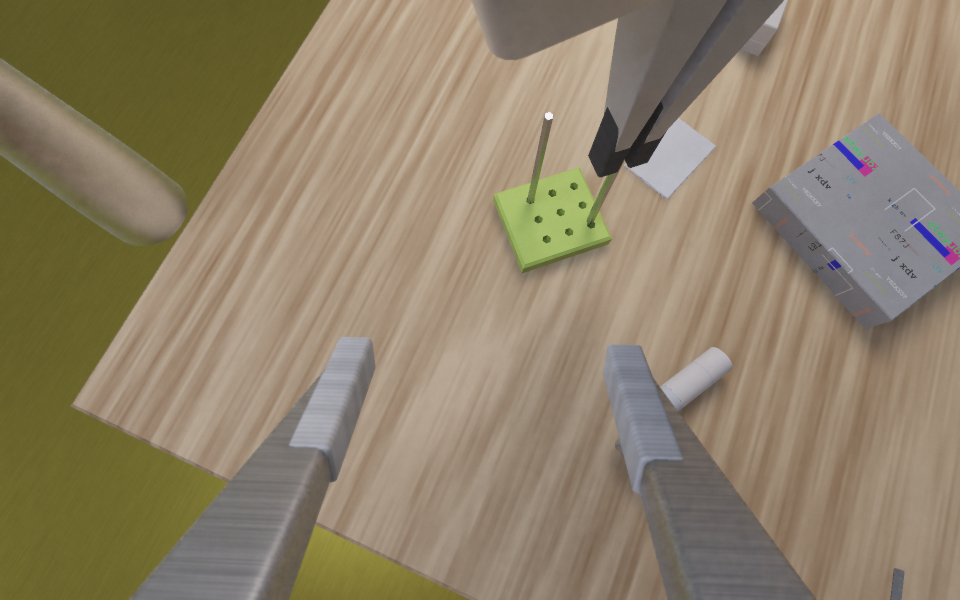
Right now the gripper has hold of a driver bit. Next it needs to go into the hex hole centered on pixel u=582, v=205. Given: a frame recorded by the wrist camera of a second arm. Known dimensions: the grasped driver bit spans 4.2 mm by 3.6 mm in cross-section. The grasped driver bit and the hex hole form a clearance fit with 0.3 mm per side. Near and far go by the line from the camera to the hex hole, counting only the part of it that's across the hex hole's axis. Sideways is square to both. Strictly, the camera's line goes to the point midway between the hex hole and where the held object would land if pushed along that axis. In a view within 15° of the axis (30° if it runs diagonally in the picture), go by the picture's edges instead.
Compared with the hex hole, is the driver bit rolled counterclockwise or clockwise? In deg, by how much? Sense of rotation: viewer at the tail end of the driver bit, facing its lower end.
Hard to tell from this view: somewhere between 29° clockwise and 5° counterclockwise. A closer look or another angle would help.
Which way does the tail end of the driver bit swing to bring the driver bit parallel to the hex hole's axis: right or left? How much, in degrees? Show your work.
Lower end at [589, 220]
50 mm back along its center line: [611, 177]
If it were straight, that would be at [613, 173]
The difference has a component of 0.9 px left
At about 2.27 px/mm, that's 0.9 / 2.27 = 0.4 mm
Its tail end leans asin(0.4 / 50) = 0° that way
Answer: 0°
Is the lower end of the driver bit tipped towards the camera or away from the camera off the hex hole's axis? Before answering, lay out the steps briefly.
Lower end at [589, 220]
50 mm back along its center line: [611, 177]
If it were straight, that would be at [613, 173]
The difference has a component of 4.7 px towards the camera
At about 2.0 px/mm, that's 4.7 / 2.0 = 2.4 mm
Its tail end leans asin(2.4 / 50) = 3° that way, so its lower end points away from the camera
Answer: Away
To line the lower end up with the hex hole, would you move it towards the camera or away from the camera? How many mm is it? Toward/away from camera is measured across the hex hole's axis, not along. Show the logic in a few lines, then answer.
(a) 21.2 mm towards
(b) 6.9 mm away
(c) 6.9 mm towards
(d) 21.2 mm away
Lower end at [589, 220], hex hole at [582, 205]
Gap along the axis ≈ 0.2 mm
Pushed straight in, it lands at [589, 220]
Its miss has a component of 11.6 px towards the camera
Scale that way ≈ 1.68 px/mm
Offset = 11.6 / 1.68 = 6.9 mm
Answer: b
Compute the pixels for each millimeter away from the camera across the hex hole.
1.7
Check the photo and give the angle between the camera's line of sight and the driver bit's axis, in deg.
25
